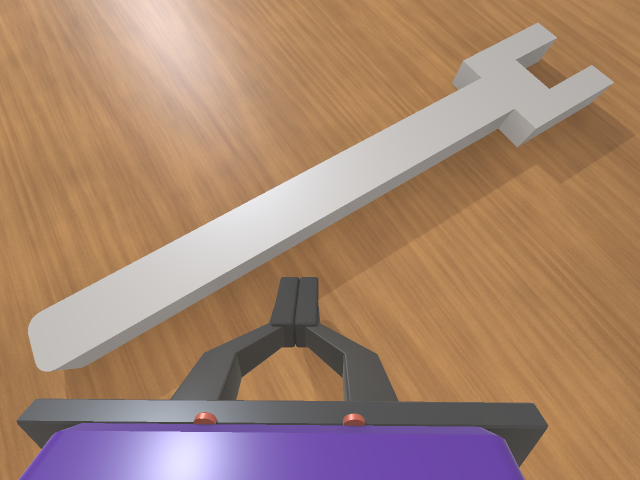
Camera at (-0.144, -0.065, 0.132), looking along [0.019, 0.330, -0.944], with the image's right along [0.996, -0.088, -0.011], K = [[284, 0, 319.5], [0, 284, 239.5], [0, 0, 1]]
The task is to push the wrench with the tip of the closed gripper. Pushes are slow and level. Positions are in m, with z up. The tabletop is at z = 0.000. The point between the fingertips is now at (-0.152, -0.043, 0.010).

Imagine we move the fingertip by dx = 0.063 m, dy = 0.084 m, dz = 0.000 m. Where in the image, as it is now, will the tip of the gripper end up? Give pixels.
(408, 119)

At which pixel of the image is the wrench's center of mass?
(373, 168)

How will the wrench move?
It slides along with almost no turn.
